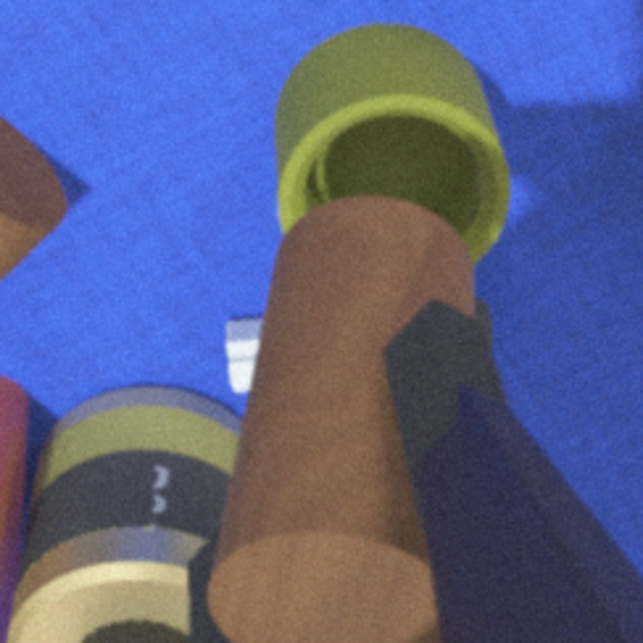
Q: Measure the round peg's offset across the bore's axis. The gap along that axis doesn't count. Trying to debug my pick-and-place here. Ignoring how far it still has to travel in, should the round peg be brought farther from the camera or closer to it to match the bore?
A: Farther
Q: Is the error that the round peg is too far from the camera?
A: No
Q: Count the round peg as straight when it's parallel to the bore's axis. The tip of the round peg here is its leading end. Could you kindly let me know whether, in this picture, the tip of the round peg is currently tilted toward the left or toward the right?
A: The tip is tilted toward the right.
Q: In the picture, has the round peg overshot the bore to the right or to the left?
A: It has overshot to the left.
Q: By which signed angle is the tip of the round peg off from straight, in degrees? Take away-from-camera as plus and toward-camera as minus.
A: -6°
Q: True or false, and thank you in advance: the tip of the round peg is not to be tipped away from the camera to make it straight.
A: False
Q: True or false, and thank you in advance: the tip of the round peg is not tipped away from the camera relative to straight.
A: True
